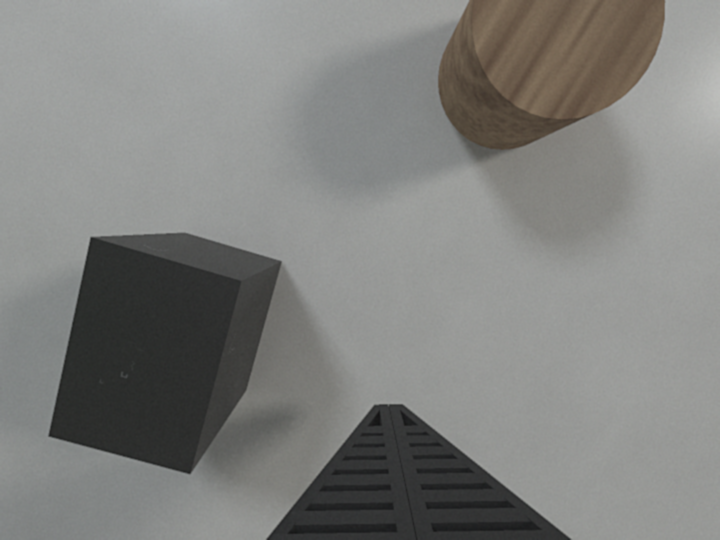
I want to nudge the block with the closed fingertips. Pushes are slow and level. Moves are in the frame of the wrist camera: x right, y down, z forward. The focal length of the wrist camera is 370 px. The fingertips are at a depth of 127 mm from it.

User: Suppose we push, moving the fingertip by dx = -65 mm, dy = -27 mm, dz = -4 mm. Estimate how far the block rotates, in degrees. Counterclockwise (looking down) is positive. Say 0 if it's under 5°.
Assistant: 0
